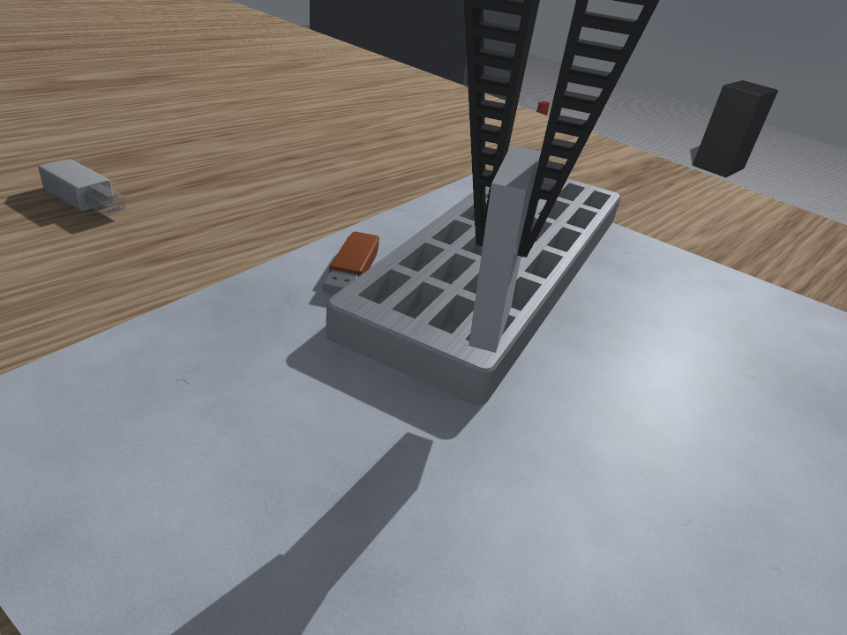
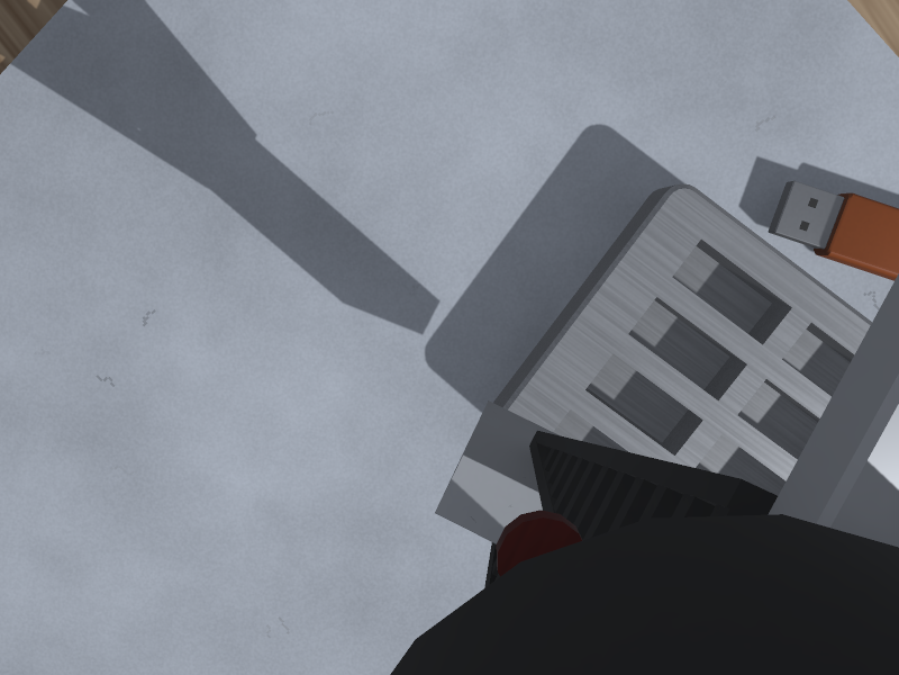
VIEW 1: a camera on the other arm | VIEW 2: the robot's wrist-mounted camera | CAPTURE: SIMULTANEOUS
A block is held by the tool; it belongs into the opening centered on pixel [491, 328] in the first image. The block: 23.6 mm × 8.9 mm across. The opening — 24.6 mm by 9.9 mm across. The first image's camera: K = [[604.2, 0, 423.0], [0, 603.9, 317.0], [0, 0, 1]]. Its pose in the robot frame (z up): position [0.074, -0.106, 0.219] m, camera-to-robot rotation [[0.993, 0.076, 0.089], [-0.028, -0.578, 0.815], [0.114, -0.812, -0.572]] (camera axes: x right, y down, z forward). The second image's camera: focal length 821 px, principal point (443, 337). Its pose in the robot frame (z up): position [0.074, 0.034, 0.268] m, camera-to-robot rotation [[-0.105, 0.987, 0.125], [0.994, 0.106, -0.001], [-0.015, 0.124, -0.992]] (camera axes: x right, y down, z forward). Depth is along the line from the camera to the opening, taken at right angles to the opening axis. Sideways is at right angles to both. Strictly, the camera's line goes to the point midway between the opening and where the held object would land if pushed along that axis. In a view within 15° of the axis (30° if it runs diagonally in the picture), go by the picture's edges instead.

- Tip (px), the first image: (490, 326)
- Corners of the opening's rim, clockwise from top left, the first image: (492, 308), (516, 317), (490, 349), (465, 339)
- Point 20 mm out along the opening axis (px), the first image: (501, 281)
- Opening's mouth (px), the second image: (601, 459)
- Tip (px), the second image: (531, 445)
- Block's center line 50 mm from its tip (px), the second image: (528, 509)
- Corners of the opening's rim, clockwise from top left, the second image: (570, 409), (660, 474), (632, 509), (542, 445)
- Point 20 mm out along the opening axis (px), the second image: (619, 487)
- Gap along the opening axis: 13.0 mm
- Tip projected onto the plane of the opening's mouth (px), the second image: (525, 430)
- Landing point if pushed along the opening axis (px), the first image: (483, 356)
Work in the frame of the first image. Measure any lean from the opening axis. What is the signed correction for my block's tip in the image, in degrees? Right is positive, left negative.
-2.1°
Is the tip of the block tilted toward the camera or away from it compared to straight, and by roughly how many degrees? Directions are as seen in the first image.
Away from the camera, 6.8°
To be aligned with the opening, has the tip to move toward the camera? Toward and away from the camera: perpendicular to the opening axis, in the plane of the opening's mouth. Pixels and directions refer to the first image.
No
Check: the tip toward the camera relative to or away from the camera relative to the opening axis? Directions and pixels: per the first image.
Toward
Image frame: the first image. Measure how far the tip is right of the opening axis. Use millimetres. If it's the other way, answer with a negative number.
-0.4
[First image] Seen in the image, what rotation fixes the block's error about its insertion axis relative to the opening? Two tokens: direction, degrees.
clockwise 11.1
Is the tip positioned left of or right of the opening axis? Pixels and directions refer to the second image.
Left
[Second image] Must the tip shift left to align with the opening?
No
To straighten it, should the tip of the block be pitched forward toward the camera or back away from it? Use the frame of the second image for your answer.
The tip should be pitched forward toward the camera.
